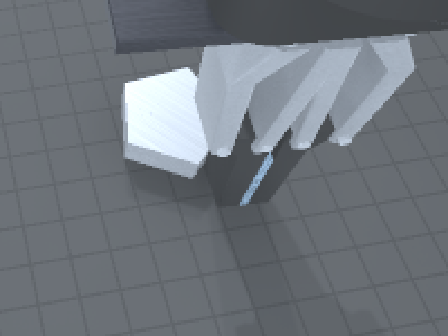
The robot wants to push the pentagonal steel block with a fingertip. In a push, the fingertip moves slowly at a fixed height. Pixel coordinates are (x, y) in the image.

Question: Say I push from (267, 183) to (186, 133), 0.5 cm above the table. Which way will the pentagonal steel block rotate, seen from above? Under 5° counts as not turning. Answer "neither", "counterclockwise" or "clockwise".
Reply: neither
